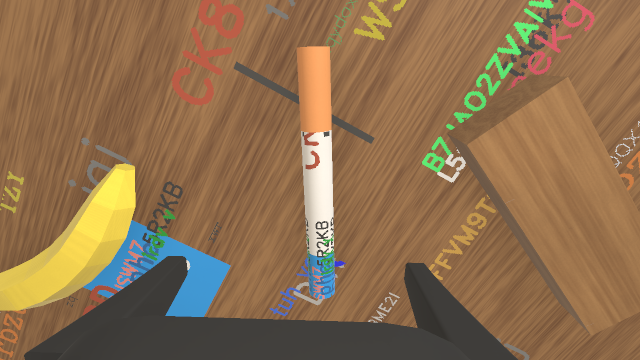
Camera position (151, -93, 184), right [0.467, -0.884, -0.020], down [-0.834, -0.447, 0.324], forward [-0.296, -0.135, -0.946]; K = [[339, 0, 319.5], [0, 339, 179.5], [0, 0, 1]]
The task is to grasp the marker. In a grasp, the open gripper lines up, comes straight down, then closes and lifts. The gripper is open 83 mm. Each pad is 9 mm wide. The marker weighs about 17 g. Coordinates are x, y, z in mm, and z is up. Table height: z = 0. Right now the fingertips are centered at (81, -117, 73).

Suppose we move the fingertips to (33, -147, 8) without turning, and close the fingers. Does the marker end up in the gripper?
Yes.

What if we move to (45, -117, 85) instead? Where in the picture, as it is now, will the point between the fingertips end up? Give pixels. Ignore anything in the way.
(250, 359)

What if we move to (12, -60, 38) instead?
(143, 284)

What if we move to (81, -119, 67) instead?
(302, 262)

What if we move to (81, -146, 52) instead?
(358, 269)

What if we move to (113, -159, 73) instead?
(436, 248)
